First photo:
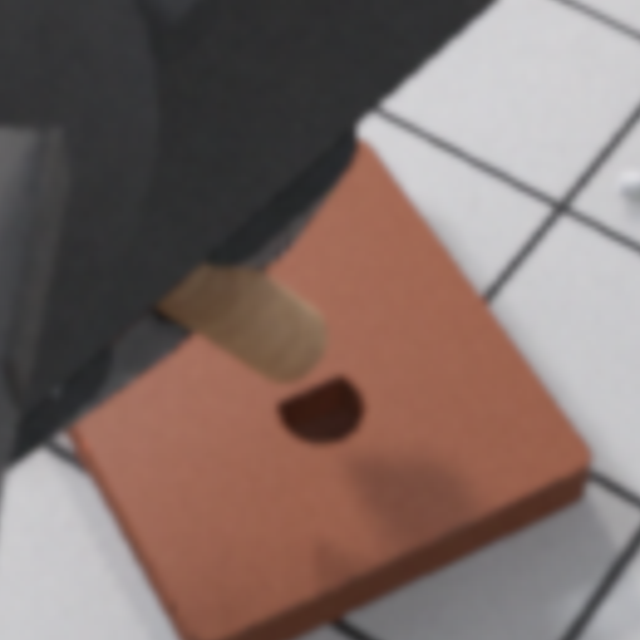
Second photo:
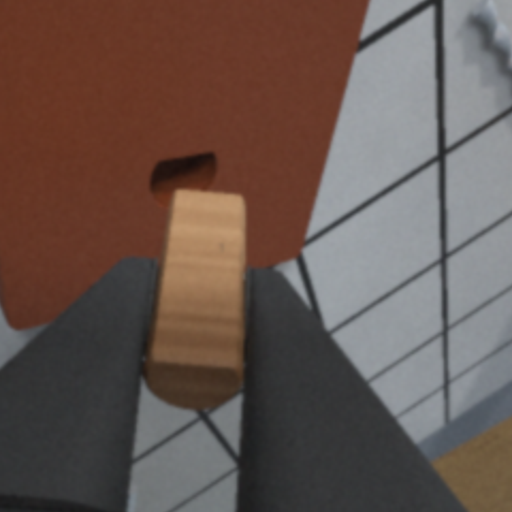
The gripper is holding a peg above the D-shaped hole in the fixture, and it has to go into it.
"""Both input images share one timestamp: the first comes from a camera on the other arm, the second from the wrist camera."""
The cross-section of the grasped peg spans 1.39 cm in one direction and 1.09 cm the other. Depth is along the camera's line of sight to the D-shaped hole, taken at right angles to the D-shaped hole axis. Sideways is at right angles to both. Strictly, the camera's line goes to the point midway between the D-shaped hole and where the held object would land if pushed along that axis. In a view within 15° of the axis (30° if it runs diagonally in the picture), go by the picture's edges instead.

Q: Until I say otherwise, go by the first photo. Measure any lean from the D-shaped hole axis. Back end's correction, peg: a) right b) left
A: a
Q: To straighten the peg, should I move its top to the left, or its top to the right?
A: Top to the right
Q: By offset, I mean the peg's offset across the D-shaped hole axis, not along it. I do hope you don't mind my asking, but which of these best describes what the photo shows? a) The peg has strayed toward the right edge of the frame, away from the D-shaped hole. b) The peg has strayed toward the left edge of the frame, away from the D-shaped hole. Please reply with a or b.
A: b
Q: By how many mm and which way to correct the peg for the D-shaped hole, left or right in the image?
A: 5 mm right
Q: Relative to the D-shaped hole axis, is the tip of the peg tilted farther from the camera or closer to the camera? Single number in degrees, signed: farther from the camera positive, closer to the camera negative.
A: 14
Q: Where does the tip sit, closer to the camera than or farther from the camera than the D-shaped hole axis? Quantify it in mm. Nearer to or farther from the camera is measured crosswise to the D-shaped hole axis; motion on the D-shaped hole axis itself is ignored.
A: farther, 2 mm
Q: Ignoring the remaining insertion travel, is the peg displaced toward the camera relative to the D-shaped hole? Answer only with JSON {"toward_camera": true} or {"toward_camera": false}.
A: {"toward_camera": false}
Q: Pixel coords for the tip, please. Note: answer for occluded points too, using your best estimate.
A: (291, 344)
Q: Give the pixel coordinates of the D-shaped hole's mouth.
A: (322, 407)
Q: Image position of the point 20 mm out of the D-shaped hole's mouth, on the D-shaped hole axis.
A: (321, 339)
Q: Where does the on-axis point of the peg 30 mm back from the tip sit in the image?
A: (198, 279)
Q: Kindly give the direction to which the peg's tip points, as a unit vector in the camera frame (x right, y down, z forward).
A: [0.40, 0.31, 0.86]
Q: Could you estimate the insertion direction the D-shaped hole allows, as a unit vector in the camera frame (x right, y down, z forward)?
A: [-0.06, 0.56, 0.82]
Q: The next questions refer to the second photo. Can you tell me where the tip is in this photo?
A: (207, 209)
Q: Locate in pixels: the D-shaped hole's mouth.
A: (184, 176)
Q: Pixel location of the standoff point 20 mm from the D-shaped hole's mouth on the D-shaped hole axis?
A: (231, 235)
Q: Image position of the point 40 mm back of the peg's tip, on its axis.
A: (193, 370)
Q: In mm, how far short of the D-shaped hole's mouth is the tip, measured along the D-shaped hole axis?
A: 16 mm
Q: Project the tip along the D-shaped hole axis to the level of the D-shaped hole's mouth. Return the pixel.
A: (170, 163)
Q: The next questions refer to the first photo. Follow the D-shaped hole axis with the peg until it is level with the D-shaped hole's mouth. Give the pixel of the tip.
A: (293, 399)
